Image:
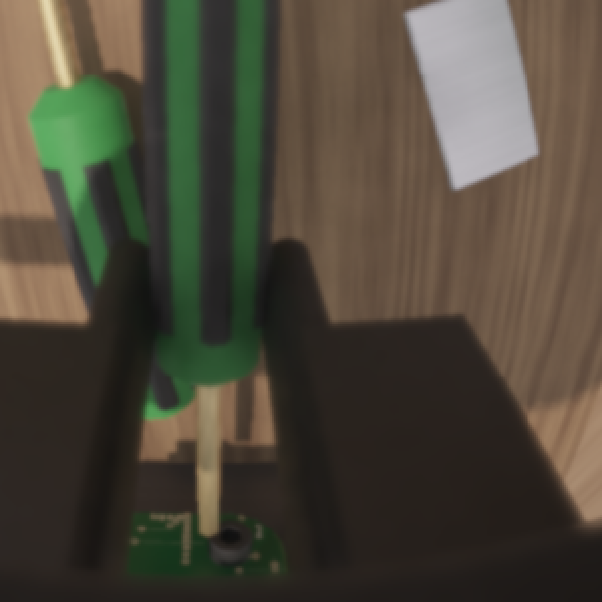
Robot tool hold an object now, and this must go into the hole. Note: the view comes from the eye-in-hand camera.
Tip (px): (208, 529)
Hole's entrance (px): (230, 535)
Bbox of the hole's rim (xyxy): [219, 526, 241, 544]
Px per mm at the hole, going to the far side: 4.4
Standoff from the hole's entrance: 1.4 mm
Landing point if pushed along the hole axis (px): (208, 533)
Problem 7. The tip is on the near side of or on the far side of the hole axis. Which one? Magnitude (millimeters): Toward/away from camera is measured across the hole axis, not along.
Far side, 0.3 mm
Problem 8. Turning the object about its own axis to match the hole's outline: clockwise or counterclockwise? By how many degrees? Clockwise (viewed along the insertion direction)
Hard to tell from this view: somewhere between 25.0° clockwise and 6.0° counterclockwise. I'd look again from closer, or from another side.
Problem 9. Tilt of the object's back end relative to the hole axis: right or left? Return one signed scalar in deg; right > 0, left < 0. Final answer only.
0.1
